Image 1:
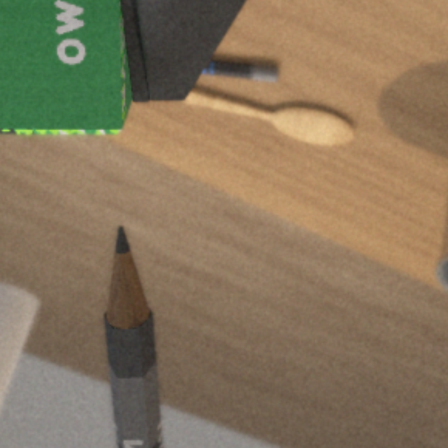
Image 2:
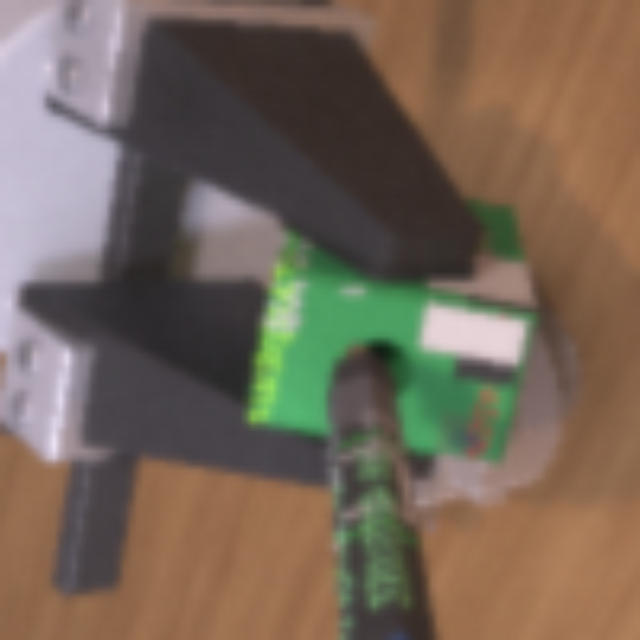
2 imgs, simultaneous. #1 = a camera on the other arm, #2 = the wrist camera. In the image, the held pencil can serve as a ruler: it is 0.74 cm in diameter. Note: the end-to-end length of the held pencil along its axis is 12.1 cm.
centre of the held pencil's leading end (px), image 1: (120, 226)
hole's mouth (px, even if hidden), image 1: (61, 101)
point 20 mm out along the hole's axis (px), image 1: (66, 230)
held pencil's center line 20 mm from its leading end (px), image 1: (131, 346)
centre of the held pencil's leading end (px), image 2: (355, 345)
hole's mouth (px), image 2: (379, 371)
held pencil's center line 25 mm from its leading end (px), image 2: (363, 415)
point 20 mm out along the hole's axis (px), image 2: (376, 431)
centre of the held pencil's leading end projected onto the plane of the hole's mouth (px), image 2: (359, 299)
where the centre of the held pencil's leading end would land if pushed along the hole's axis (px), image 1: (117, 110)
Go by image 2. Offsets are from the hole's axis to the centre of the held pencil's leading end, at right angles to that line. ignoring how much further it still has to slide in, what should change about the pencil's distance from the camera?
make it farther
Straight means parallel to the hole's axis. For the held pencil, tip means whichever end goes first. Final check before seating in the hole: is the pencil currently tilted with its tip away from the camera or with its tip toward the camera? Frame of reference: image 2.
It is tilted with its tip 2° away from the camera.
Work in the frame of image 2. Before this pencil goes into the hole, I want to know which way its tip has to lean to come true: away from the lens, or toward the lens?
Toward the lens
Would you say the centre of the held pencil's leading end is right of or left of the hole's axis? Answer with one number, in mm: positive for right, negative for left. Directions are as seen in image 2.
-2.9
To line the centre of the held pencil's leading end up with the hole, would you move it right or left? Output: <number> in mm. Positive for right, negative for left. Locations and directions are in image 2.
2.9
